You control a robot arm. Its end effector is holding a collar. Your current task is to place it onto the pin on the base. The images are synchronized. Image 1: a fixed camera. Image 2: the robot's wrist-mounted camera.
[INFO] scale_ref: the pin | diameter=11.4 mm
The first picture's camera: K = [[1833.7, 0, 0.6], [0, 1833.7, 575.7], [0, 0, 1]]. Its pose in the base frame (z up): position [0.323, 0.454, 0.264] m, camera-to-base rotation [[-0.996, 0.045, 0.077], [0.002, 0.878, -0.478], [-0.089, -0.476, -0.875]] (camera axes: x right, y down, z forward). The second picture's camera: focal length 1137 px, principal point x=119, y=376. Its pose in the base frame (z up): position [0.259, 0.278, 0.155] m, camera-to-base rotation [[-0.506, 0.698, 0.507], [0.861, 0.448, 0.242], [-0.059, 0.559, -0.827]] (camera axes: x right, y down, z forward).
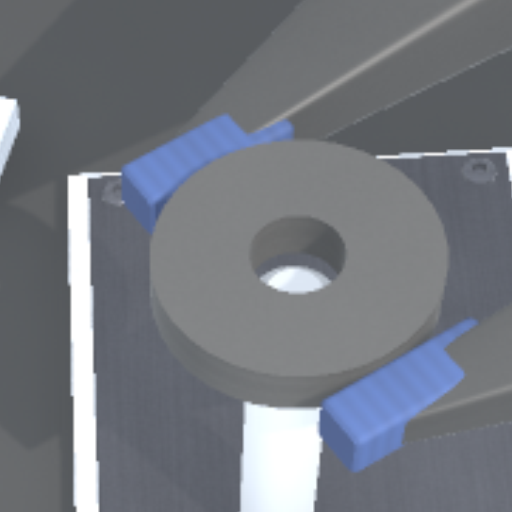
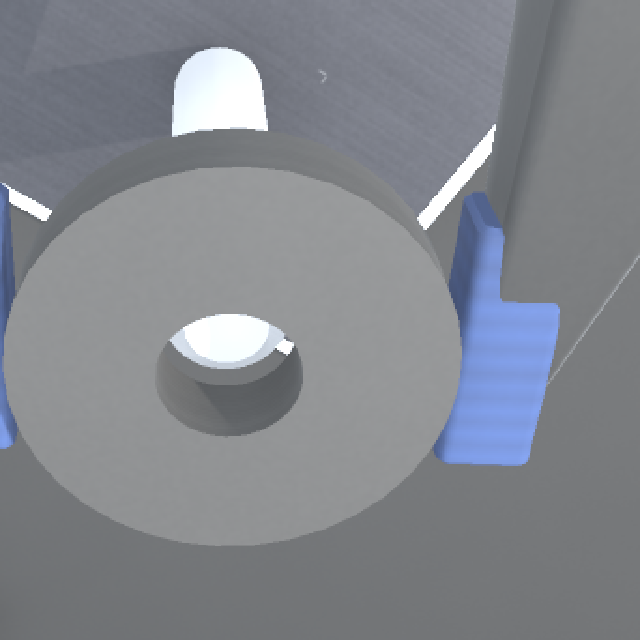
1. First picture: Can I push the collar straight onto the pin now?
Yes. It's lined up and straight, so slide it straight on.
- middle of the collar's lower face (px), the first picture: x=294, y=290
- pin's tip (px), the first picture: x=294, y=291
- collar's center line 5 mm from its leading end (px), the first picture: x=296, y=266
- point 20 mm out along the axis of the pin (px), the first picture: x=303, y=189
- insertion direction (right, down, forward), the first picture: [0.09, 0.48, 0.88]
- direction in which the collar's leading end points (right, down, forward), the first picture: [0.09, 0.47, 0.88]
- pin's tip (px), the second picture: x=226, y=327
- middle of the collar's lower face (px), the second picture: x=226, y=328
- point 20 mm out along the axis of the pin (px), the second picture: x=232, y=470
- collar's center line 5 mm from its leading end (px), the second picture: x=228, y=360
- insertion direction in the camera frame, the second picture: [0.06, -0.56, 0.83]
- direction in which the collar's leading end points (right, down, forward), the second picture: [0.06, -0.56, 0.82]
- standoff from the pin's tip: 0.3 mm
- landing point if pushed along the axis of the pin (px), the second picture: x=226, y=327
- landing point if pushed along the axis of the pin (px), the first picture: x=294, y=291
